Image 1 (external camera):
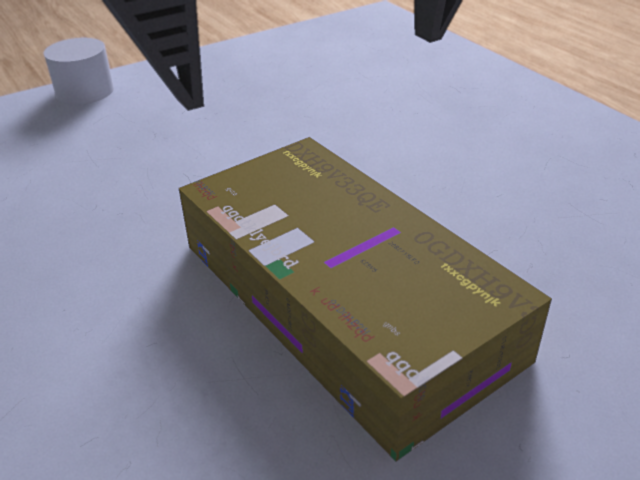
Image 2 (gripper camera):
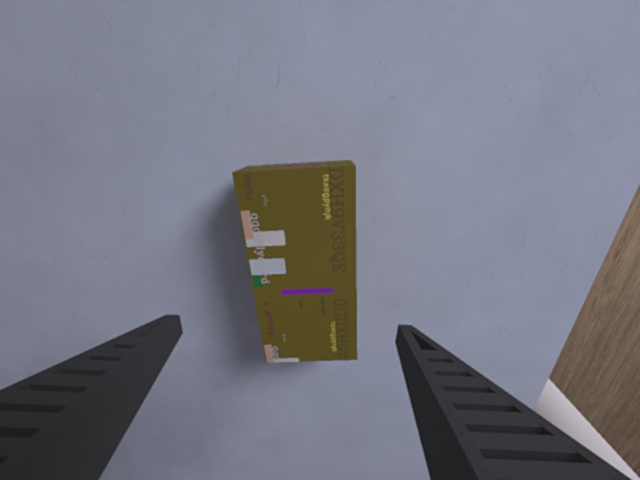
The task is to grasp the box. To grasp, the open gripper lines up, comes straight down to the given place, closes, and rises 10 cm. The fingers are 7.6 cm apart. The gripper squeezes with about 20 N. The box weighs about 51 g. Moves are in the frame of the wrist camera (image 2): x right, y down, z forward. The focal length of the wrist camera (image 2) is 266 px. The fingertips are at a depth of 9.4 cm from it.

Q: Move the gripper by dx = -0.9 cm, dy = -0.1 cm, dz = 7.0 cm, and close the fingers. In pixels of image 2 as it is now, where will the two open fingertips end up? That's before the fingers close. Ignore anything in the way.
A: (226, 286) and (349, 291)

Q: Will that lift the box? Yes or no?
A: No

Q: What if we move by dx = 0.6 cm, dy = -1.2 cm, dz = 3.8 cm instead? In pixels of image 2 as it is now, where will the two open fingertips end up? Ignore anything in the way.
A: (232, 275) and (386, 282)

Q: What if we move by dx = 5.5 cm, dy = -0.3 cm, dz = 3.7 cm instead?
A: (331, 293) and (486, 300)

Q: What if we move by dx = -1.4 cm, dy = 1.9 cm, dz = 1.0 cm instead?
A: (158, 363) and (352, 372)

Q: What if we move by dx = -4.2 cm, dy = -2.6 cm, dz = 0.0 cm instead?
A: (61, 249) and (276, 258)
